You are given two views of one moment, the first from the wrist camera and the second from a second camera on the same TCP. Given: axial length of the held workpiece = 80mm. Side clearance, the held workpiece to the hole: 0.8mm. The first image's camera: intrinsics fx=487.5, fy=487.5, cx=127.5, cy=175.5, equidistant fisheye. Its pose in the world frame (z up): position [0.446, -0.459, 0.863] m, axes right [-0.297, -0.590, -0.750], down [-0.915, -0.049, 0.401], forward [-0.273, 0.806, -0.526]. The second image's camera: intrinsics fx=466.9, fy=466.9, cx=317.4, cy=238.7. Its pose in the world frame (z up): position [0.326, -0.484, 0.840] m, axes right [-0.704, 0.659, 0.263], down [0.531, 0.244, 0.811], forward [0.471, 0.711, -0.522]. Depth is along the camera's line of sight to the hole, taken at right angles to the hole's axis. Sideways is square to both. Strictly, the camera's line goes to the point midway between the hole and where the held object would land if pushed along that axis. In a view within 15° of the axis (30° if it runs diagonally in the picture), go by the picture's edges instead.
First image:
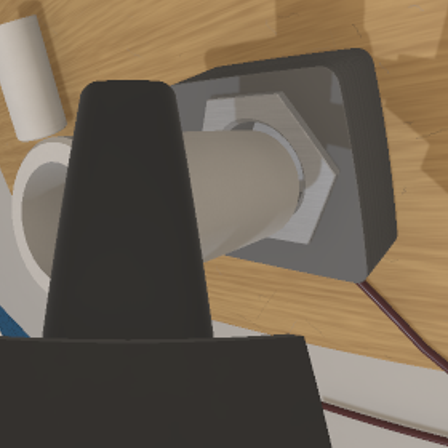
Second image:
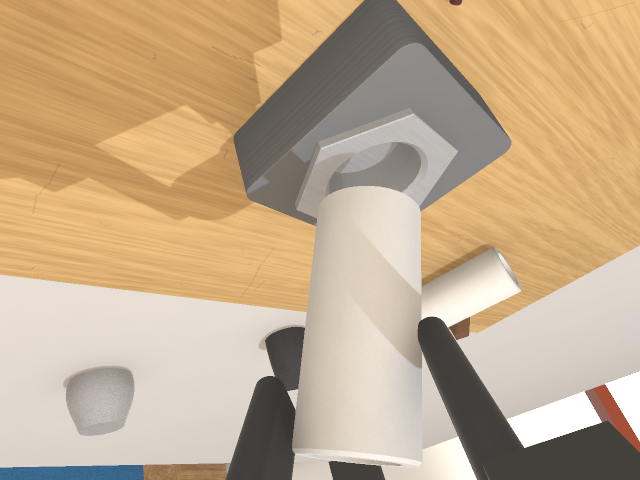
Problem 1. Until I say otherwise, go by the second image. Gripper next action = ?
Tilt the held workpiece's back end 21° to the right, pivoting on its tip. Move the held workpiece 7.6 mm to the right and 8.7 mm away from the viewer. Then push it straight in.
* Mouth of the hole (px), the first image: (257, 171)
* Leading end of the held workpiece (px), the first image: (249, 184)
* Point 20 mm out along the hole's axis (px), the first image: (224, 194)
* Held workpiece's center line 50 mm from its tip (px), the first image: (151, 205)
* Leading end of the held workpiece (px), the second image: (368, 214)
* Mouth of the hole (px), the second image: (376, 181)
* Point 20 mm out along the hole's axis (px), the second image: (394, 221)
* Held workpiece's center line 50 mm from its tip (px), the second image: (361, 353)
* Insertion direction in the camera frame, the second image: [-0.26, -0.81, 0.52]
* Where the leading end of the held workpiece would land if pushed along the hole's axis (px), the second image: (353, 177)
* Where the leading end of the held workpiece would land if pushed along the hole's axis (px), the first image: (279, 164)
